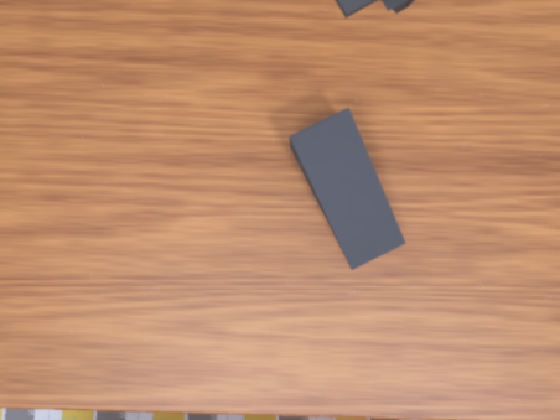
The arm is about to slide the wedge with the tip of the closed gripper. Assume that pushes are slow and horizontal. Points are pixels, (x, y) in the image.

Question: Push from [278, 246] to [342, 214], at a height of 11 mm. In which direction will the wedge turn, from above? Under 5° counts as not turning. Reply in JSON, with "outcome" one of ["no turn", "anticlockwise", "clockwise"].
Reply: {"outcome": "anticlockwise"}
